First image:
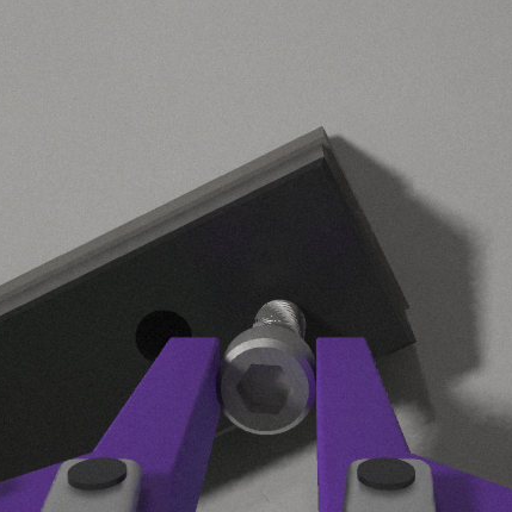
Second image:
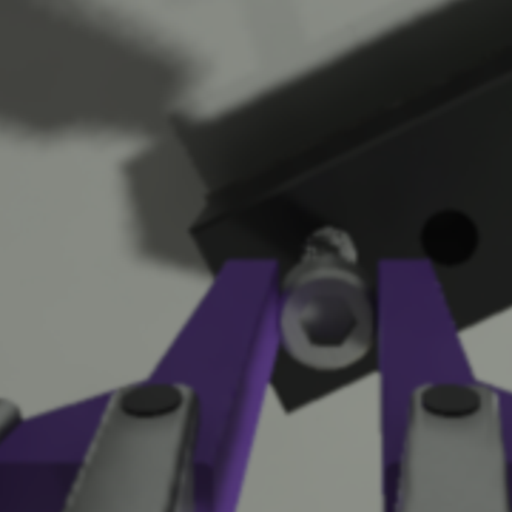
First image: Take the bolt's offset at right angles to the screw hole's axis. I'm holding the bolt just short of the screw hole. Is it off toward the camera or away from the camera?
It's off toward the camera.
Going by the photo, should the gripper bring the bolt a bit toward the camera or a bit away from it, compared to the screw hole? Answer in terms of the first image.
A bit away from the camera, 7.5 mm.
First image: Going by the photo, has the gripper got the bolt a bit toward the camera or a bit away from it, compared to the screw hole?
A bit toward the camera, 7.5 mm.
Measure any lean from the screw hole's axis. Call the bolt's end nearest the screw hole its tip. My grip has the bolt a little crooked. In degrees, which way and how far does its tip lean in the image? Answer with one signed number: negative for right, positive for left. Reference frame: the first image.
-2.3°
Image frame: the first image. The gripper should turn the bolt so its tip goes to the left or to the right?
So the tip goes to the left.
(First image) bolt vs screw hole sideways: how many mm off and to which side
16.4 mm, right
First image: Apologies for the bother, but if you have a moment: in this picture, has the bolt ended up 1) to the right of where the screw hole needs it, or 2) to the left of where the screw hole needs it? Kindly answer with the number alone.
1
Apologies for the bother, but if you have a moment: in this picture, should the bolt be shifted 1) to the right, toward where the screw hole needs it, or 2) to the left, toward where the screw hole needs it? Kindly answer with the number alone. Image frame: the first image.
2
